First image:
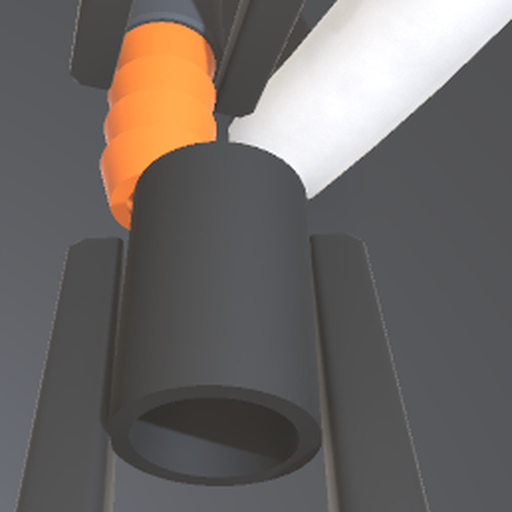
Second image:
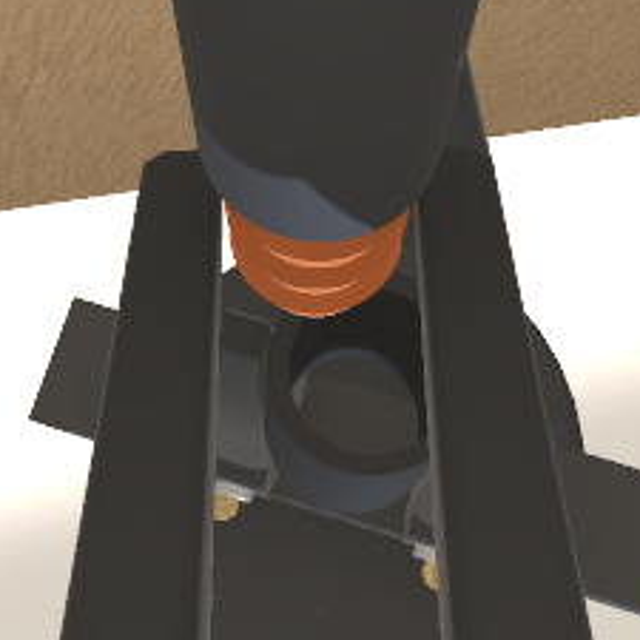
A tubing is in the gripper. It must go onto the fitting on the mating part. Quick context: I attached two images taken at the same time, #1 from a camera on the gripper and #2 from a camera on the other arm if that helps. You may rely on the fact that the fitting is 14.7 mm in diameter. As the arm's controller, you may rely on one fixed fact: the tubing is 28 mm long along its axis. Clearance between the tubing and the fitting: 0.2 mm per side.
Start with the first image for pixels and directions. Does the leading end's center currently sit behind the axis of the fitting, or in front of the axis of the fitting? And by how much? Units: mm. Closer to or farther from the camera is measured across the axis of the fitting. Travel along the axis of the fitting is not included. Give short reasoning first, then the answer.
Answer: The first image: leading end at (220, 201), fitting at (157, 205)
The second image: leading end at (371, 369), fitting at (315, 254)
Let g be the gap along the axis, d the offset away from the first image's camera, and s the offset to the right in the first image
s ≈ 7.2 mm
In the first image it looks -0.8 mm out along the axis: 0.73 g + 0.68 d - 0.03 s = -0.8
In the second image it looks 10.1 mm out along the axis: 0.32 g - 0.92 d + 0.21 s = 10.1
Solving: g = 6.0 mm, d = -7.3 mm
So: 7.3 mm in front
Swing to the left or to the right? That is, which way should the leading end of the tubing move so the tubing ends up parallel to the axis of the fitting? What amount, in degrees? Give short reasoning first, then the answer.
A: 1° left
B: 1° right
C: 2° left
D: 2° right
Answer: Leading end at (220, 201)
20 mm back along its center line: (216, 357)
If it were straight, that would be at (223, 355)
The difference has a component of 7.2 px to the left
At about 10.53 px/mm, that's 7.2 / 10.53 = 0.7 mm
Its tail end leans asin(0.7 / 20) = 2° that way, so its leading end points to the right
So: C
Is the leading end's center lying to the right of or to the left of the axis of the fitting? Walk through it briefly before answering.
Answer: Leading end at (220, 201), fitting at (157, 205)
Gap along the axis ≈ 5.9 mm
Pushed straight on, it lands at (219, 163)
Its miss has a component of 61.3 px to the right
Scale that way ≈ 8.5 px/mm
Offset = 61.3 / 8.5 = 7.2 mm
So: Right
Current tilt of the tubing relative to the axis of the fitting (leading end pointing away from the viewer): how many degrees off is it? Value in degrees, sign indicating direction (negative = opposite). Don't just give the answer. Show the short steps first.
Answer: Leading end at (220, 201)
20 mm back along its center line: (216, 357)
If it were straight, that would be at (223, 355)
The difference has a component of 2.9 px away from the viewer
At about 5.87 px/mm, that's 2.9 / 5.87 = 0.5 mm
Its tail end leans asin(0.5 / 20) = 1° that way, so its leading end points toward the viewer
So: -1
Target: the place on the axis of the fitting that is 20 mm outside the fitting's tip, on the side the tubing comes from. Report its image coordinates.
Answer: (151, 345)
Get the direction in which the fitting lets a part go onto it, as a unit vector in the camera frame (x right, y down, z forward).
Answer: [-0.01, -0.72, 0.69]
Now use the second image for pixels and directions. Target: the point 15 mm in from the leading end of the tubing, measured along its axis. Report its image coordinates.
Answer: (359, 400)
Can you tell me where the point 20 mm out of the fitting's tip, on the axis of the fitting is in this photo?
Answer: (312, 317)
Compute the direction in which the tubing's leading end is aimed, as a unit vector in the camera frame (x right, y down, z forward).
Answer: [0.04, -0.40, -0.92]
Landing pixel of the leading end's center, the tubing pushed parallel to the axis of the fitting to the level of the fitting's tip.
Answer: (374, 352)
